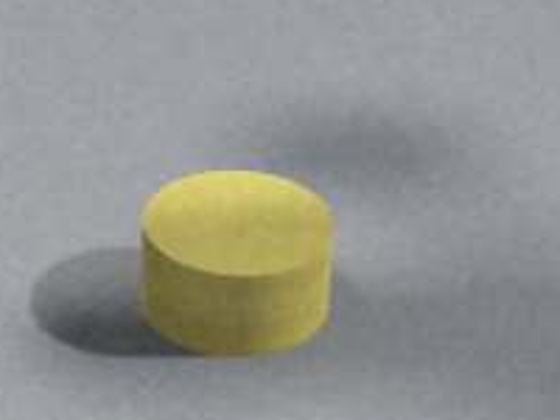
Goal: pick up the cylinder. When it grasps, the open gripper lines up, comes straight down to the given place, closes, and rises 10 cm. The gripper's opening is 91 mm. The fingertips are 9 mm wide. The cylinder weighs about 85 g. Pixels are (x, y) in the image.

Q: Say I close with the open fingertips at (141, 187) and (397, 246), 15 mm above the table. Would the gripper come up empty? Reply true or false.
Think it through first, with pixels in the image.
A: Way in: clear.
The fingers overlap it by 17 mm from their tips.
They meet a corner or a slope.
That's too steep for friction to hold.
Answer: true
